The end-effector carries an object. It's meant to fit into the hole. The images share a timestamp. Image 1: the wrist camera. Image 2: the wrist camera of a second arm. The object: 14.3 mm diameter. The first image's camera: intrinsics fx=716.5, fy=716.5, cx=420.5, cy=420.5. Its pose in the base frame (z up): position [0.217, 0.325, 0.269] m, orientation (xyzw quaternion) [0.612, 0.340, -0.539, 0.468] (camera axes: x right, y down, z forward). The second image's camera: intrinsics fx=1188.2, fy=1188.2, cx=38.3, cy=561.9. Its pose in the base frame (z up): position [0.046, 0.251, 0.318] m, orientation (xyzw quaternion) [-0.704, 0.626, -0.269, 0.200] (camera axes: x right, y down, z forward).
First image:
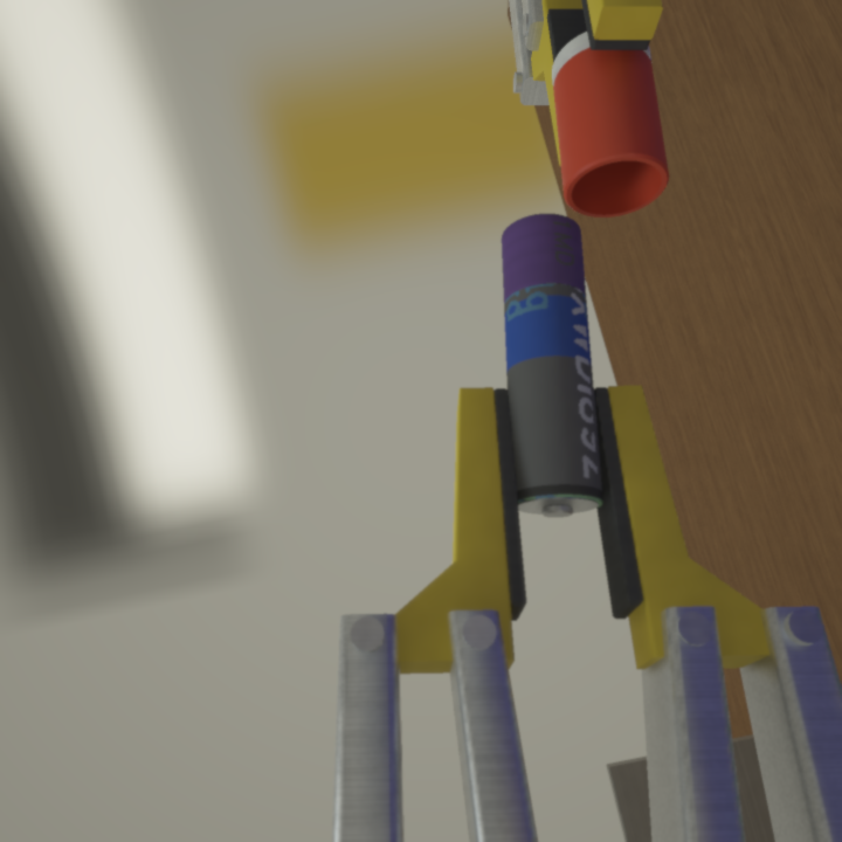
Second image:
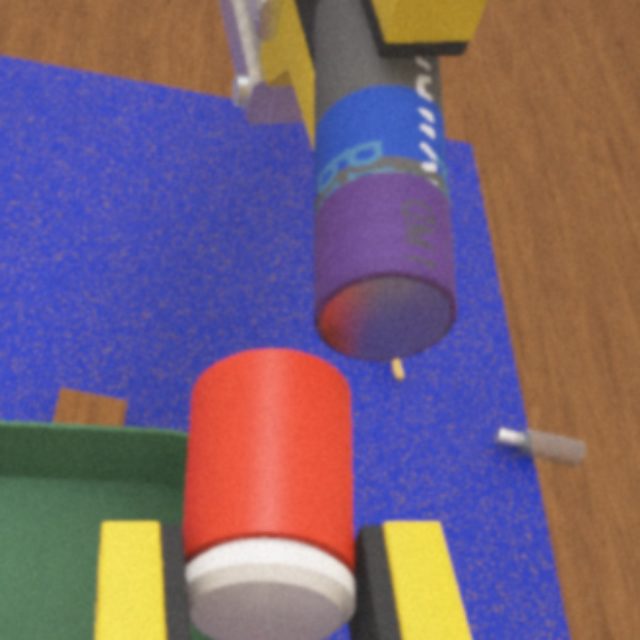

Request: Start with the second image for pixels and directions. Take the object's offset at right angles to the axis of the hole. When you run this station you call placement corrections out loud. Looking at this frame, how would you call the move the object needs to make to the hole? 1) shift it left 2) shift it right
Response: 1

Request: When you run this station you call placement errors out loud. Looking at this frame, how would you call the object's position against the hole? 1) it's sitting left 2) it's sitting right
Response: 2

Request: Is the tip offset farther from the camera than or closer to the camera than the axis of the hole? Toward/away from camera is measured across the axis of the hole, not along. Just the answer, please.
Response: closer

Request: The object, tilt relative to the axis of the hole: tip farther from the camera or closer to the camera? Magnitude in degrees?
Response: 1° farther

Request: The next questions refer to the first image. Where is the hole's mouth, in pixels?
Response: (615,189)

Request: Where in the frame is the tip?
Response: (540,234)

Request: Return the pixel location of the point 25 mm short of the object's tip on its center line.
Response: (548,362)

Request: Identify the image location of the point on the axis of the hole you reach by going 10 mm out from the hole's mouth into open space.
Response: (622,240)

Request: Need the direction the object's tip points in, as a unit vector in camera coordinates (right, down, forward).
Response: [0.00, -0.95, 0.32]

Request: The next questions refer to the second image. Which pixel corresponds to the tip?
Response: (384,320)

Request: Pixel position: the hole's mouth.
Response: (270,397)

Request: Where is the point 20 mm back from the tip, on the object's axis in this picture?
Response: (379,180)

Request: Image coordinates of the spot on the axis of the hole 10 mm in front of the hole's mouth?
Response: (271,328)

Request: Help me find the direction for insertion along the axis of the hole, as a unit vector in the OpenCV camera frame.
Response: [-0.11, 0.86, -0.49]

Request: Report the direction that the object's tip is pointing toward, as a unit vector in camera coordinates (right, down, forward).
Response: [-0.11, 0.88, -0.47]

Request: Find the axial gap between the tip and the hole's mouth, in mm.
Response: 2

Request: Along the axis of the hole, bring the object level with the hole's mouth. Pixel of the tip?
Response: (385,339)

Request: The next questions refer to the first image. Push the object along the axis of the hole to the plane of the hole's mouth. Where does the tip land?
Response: (539,222)
